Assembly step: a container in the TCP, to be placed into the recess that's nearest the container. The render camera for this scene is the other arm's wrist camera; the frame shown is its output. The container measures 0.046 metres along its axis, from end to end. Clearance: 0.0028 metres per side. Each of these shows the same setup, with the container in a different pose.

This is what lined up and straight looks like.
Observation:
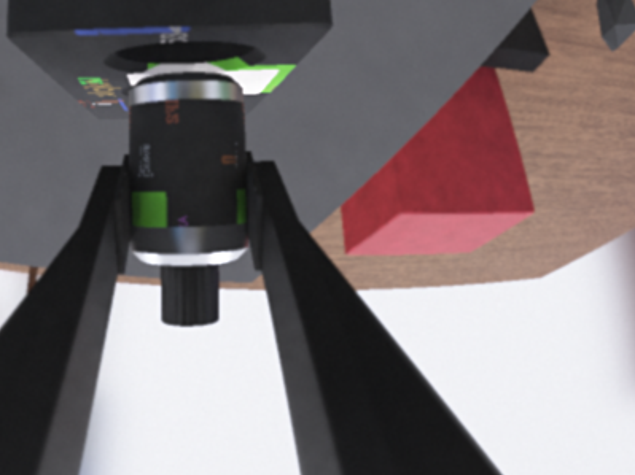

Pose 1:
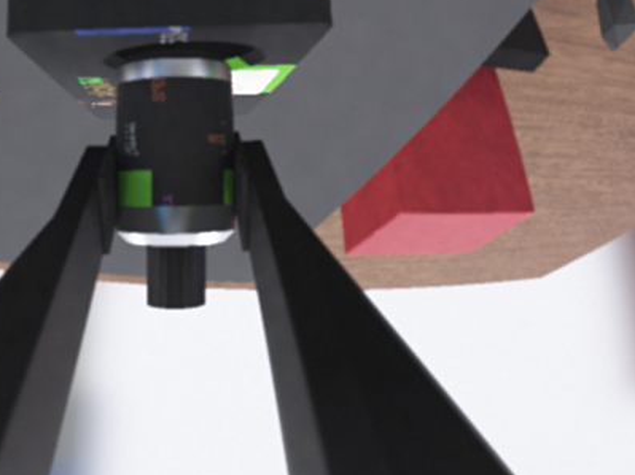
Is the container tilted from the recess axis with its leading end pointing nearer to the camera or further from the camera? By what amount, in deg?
0°
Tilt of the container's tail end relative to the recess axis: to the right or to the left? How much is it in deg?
1° left
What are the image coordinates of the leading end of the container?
(173,60)

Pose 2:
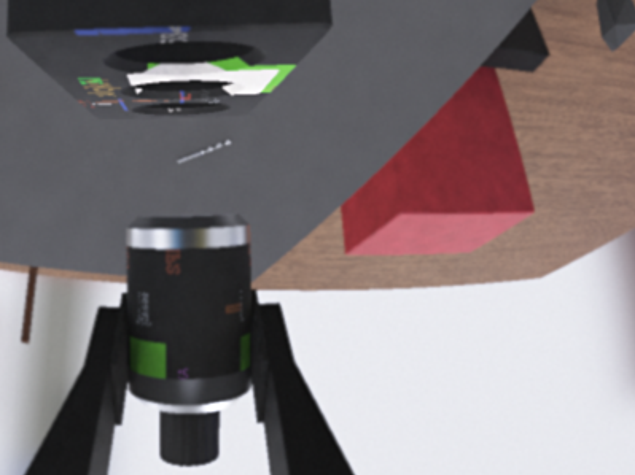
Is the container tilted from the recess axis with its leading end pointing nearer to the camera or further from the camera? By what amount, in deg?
2° further
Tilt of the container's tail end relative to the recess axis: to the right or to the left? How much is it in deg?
0°
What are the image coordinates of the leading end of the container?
(188,215)

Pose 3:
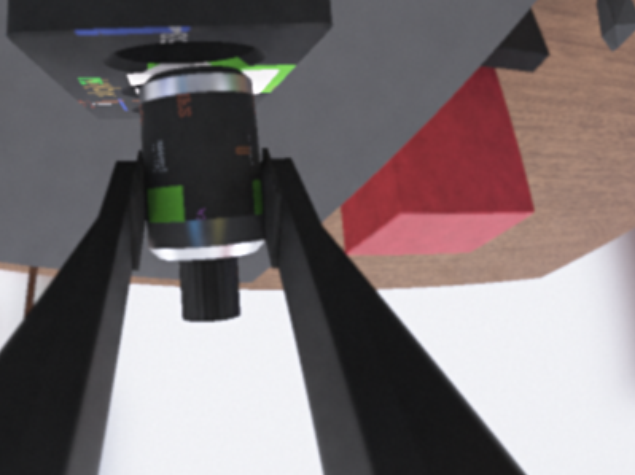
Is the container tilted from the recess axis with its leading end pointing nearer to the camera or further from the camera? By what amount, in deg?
2° further
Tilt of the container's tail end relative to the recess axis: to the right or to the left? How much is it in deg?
3° right
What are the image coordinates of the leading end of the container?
(194,76)

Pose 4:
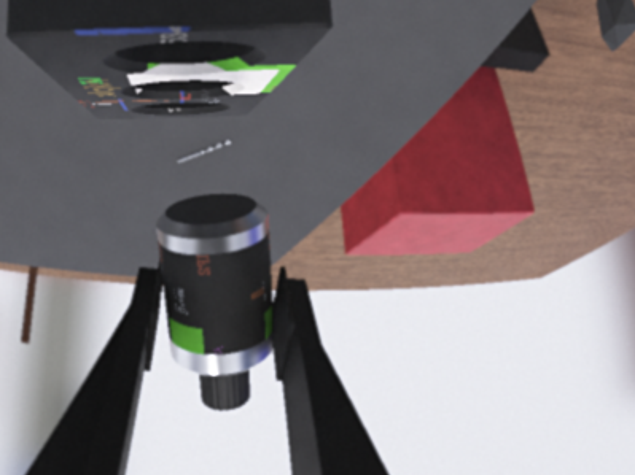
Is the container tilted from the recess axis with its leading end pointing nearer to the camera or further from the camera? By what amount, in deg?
17° nearer
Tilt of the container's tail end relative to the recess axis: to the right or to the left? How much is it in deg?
4° right
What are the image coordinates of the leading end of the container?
(210,208)

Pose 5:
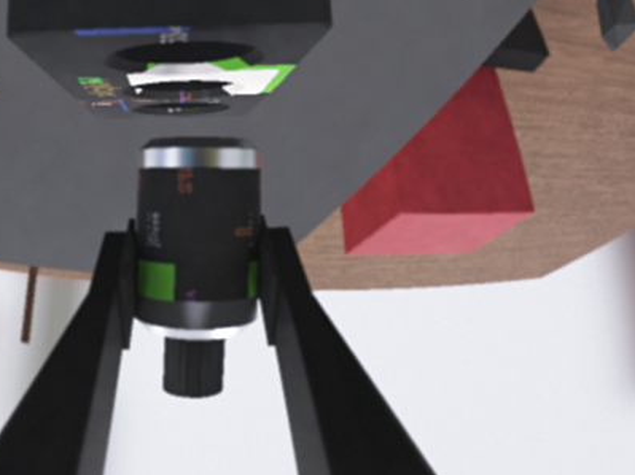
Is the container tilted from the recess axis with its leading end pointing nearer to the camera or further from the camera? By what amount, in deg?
0°
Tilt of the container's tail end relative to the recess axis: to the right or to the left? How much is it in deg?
2° left
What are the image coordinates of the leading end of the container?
(199,140)

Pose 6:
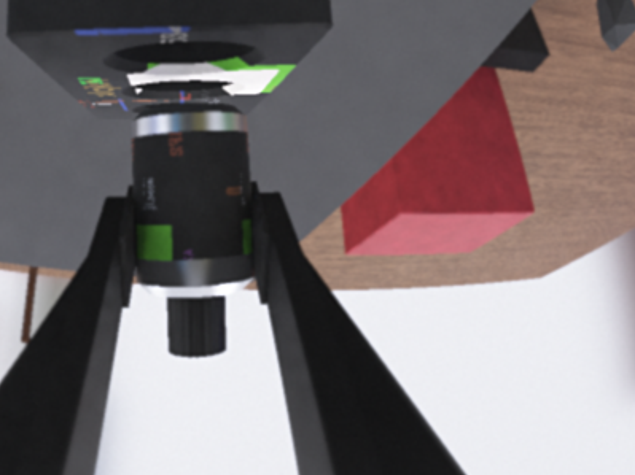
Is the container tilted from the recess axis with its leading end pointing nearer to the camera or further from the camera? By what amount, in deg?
1° further
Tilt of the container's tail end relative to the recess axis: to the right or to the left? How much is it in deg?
1° right
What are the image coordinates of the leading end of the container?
(188,110)

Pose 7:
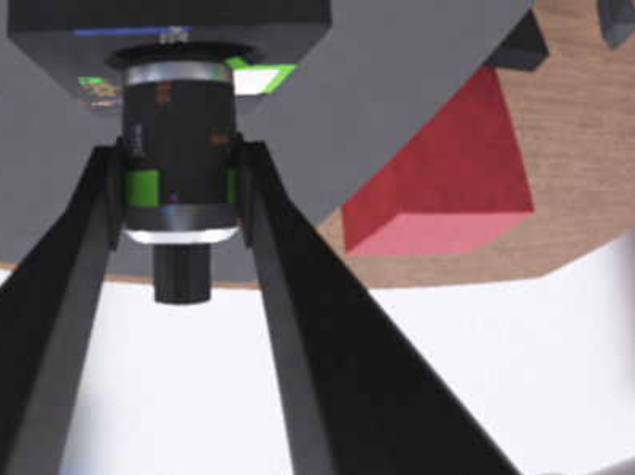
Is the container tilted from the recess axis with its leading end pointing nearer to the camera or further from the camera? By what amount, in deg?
0°
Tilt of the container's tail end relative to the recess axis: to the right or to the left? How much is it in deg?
0°
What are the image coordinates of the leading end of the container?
(177,63)
